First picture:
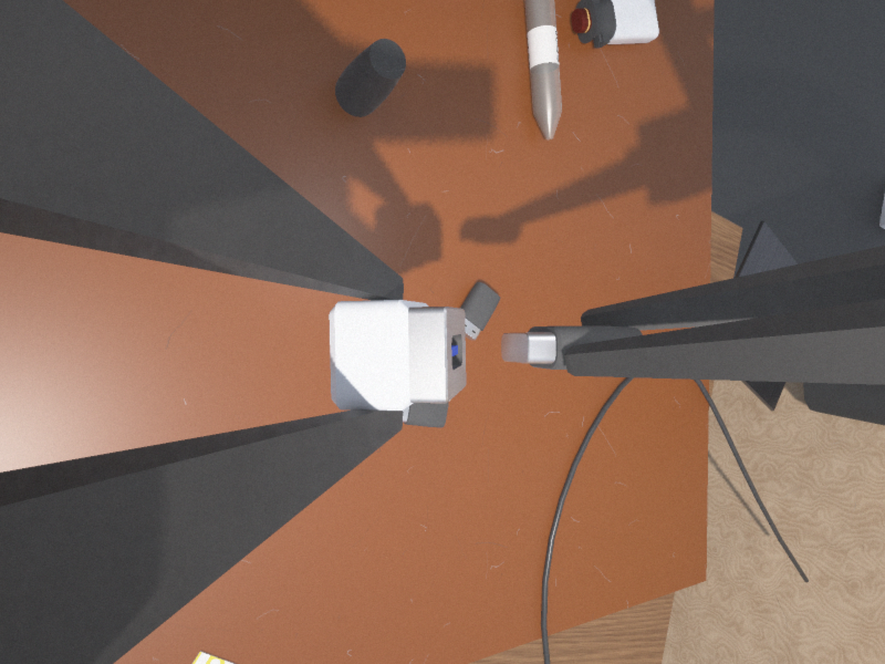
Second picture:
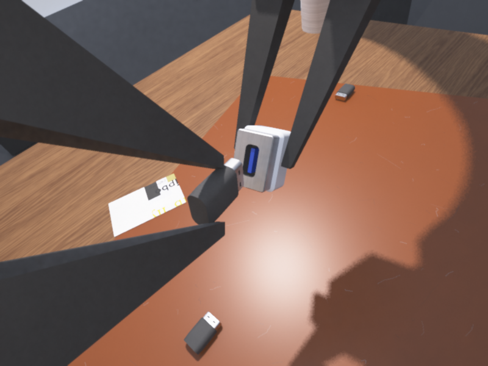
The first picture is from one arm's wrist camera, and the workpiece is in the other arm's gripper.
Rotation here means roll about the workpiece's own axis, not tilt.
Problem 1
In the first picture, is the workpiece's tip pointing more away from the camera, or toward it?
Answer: toward
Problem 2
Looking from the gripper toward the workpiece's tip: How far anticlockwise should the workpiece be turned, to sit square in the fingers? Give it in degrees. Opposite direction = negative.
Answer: 24
